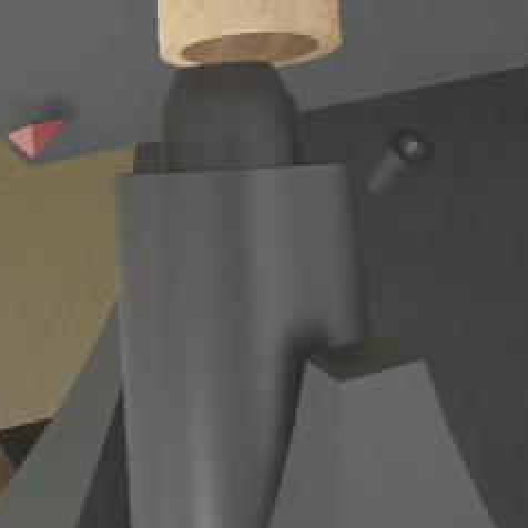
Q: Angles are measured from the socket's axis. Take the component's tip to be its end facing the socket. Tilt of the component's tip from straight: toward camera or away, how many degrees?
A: Toward, 7°

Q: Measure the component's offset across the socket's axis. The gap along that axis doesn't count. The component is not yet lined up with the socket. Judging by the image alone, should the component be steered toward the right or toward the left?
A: Toward the right
